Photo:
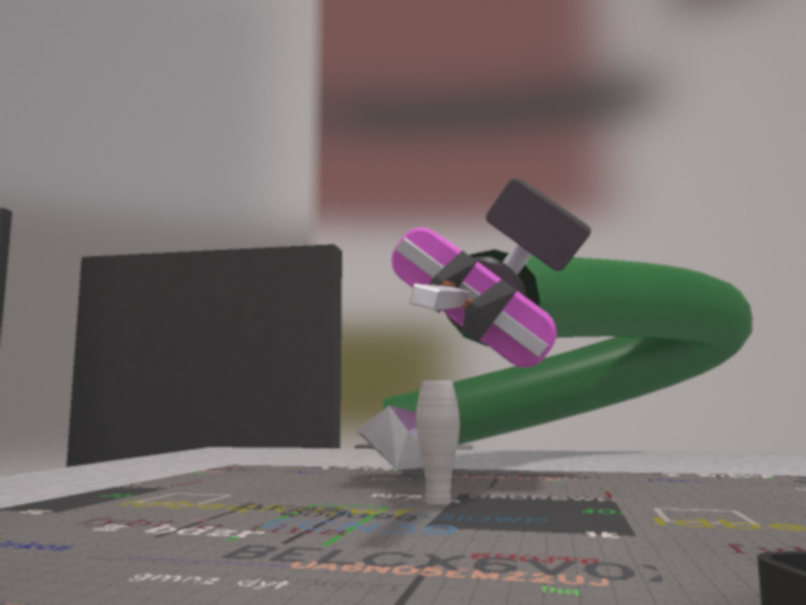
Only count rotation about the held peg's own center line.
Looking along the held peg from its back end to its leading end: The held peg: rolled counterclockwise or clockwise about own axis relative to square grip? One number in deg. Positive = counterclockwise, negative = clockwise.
-23.3
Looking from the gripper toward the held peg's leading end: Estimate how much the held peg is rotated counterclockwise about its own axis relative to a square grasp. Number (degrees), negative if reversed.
-23.3
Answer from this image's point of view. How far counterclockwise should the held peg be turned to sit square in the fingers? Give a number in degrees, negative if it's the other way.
-23.3
